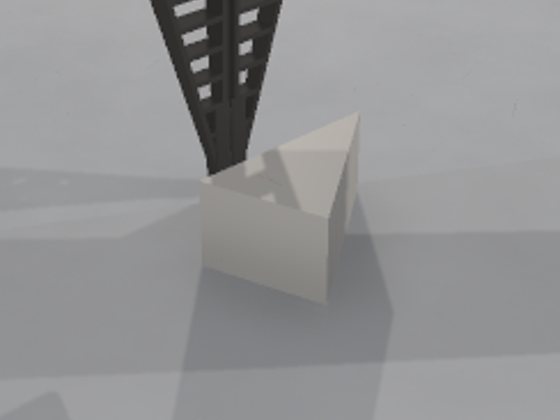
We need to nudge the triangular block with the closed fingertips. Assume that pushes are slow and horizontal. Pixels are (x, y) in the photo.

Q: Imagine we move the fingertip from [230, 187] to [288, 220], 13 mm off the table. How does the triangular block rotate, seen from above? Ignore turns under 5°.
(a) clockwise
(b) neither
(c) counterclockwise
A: b
